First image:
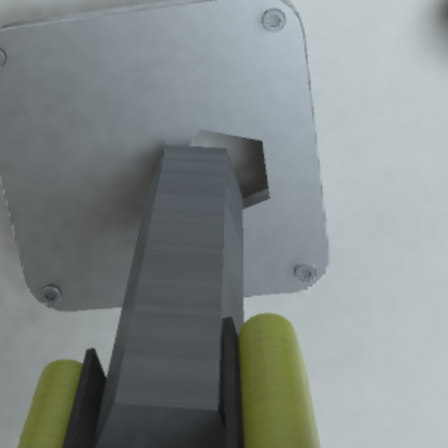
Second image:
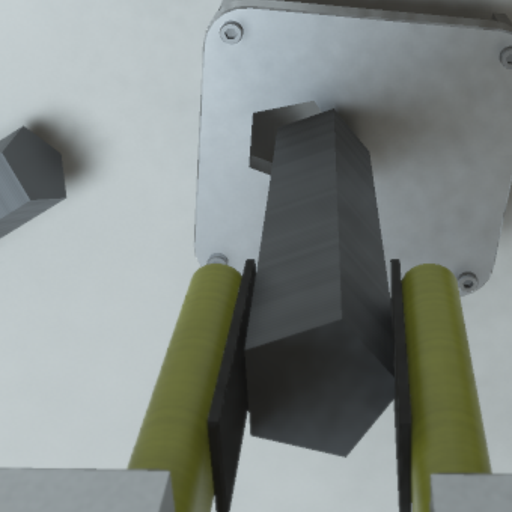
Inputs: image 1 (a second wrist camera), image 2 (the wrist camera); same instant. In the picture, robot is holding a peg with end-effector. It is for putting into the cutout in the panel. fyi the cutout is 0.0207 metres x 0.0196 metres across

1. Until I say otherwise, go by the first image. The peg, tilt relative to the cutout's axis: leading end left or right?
left
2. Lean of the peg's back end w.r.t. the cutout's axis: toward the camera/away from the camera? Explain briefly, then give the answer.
Leading end at (195, 182)
50 mm back along its center line: (175, 367)
If it were straight, that would be at (167, 340)
The difference has a component of 26.5 px away from the camera
At about 6.16 px/mm, that's 26.5 / 6.16 = 4.3 mm
Its back end leans asin(4.3 / 50) = 5° that way, so its leading end points toward the camera
Final answer: away
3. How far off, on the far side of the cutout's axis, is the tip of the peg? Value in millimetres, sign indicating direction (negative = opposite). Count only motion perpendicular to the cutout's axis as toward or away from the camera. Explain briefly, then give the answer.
The first image: leading end at (195, 182), cutout at (223, 174)
The second image: leading end at (319, 153), cutout at (293, 144)
Let g be the gap along the axis, d the offset away from the first image's camera, and s the offset to the right in the first image
s ≈ -5.3 mm
In the first image it looks 2.2 mm out along the axis: 0.41 g + 0.91 d + 0.04 s = 2.2
In the second image it looks 1.5 mm out along the axis: 0.5 g - 0.83 d - 0.24 s = 1.5
Solving: g = 2.8 mm, d = 1.4 mm
Final answer: 1.4
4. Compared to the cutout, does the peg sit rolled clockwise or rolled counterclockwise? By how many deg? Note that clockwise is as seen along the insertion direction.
counterclockwise, 7°
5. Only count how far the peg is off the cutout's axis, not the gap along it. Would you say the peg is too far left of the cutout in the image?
Yes
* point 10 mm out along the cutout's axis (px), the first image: (221, 196)
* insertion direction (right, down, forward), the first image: [0.09, -0.29, 0.95]
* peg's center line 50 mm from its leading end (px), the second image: (318, 310)
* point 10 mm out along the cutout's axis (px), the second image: (291, 169)
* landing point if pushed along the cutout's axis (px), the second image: (319, 146)
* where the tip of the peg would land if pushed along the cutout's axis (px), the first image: (196, 177)
